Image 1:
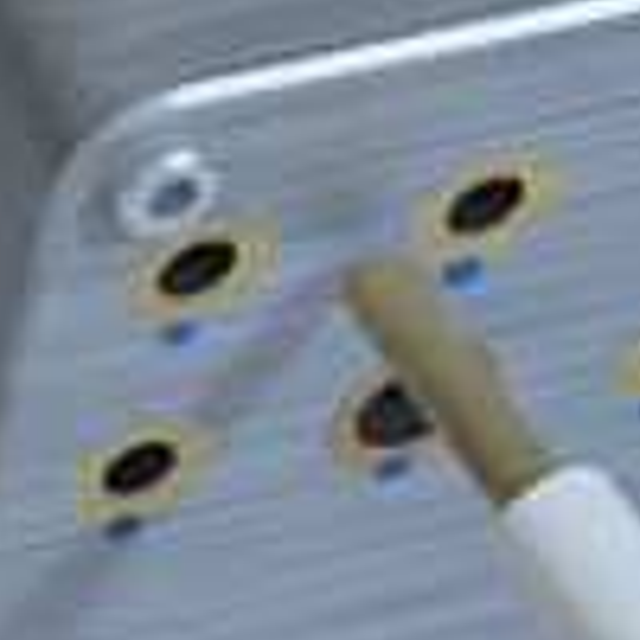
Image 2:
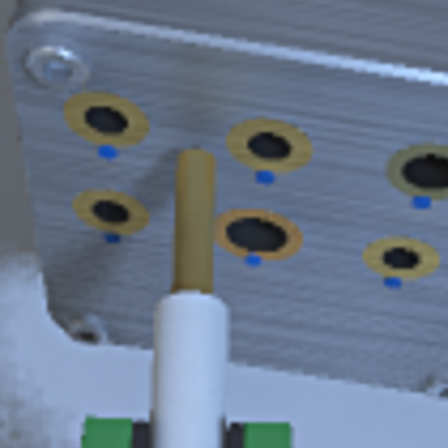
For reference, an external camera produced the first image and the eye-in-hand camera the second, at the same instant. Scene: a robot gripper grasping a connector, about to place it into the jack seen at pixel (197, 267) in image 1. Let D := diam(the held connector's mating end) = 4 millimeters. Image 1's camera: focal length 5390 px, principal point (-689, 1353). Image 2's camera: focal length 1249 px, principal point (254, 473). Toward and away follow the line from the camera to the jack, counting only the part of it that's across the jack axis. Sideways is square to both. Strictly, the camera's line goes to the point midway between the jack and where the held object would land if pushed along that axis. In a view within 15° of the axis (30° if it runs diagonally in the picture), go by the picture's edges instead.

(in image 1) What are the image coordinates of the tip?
(367, 272)
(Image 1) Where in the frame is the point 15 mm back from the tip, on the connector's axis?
(516, 474)
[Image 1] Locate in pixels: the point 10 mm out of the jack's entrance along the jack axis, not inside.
(270, 412)
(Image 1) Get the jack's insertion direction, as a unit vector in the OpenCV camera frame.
[-0.30, -0.84, 0.45]
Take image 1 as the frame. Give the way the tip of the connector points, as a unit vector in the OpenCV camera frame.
[-0.42, -0.79, 0.45]
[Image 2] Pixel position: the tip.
(196, 156)
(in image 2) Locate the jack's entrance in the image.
(106, 119)
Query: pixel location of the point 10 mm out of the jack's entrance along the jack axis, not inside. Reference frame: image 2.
(87, 203)
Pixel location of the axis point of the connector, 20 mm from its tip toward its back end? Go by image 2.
(191, 330)
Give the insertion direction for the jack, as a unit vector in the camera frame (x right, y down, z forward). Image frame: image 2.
[0.14, -0.92, 0.37]
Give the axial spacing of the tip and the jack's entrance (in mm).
2
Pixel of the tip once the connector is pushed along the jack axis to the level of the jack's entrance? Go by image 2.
(198, 143)
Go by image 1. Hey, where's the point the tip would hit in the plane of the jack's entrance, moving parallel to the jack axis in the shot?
(355, 250)
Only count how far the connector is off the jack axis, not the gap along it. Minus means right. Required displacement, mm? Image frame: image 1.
8 mm
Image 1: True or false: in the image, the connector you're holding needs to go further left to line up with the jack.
True
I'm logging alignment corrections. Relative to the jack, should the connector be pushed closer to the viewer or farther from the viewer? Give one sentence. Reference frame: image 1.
It should be pushed closer to the viewer.
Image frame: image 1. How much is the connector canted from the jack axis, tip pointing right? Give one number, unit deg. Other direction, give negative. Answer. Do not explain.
-7
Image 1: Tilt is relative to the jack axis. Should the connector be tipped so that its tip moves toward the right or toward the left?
Its tip should move toward the right.
